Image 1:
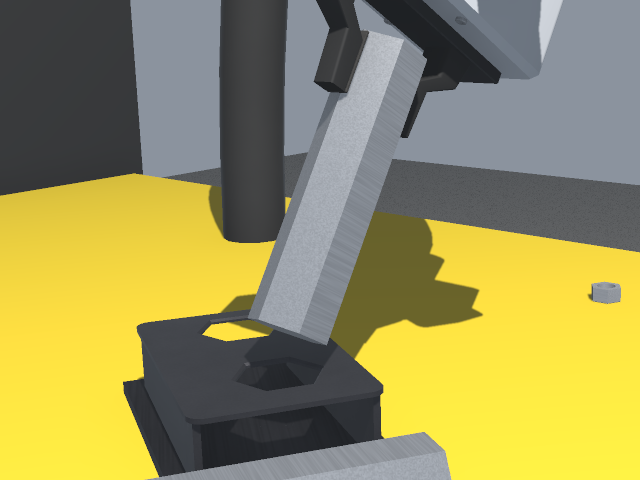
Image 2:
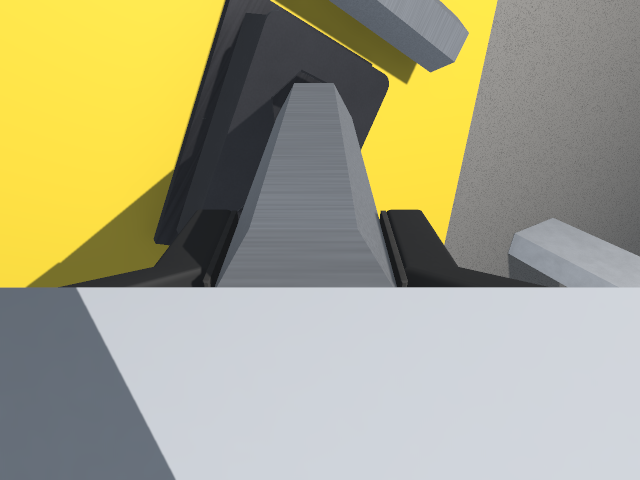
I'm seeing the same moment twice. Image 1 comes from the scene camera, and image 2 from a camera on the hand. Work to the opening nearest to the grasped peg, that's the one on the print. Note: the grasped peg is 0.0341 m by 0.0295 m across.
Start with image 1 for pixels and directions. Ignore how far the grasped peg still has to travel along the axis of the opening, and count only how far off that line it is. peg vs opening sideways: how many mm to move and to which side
4 mm, left
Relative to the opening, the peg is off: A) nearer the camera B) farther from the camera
B
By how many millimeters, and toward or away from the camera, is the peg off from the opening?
2 mm away from the camera.
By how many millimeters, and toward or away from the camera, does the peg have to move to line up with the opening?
2 mm toward the camera.
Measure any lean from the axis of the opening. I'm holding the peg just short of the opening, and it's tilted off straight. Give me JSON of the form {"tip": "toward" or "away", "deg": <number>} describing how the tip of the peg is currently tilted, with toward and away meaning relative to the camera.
{"tip": "toward", "deg": 21}
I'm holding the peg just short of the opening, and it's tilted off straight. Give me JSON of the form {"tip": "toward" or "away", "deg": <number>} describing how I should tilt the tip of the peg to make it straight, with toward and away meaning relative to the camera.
{"tip": "away", "deg": 21}
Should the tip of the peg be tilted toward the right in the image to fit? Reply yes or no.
yes
